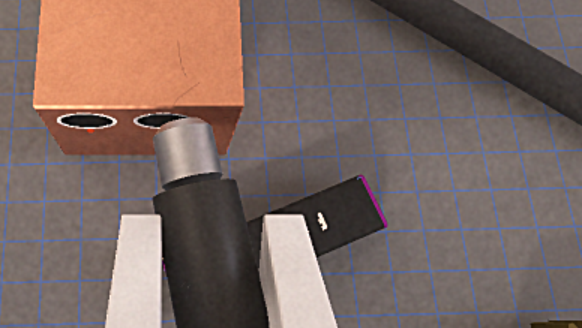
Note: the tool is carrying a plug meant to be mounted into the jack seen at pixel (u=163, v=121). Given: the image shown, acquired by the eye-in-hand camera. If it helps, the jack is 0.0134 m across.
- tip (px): (180, 124)
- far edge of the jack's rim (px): (163, 127)
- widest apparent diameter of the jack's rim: 52 px
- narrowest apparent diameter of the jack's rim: 13 px
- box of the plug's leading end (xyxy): [159, 117, 200, 131]
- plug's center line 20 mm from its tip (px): (200, 220)
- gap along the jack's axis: 8.4 mm
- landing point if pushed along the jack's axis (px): (180, 86)
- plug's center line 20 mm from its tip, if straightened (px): (181, 222)
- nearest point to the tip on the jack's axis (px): (163, 153)

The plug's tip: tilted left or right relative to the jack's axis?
left

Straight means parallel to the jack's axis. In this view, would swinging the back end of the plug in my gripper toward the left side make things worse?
No

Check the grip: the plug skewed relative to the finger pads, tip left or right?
left

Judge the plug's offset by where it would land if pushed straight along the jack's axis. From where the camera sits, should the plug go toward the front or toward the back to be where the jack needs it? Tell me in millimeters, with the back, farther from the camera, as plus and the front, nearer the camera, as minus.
+30.0 mm

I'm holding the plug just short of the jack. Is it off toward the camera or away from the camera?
It's off toward the camera.

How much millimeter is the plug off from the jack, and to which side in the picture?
3.9 mm to the right

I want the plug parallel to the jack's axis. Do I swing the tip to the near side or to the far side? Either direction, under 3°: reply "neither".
neither
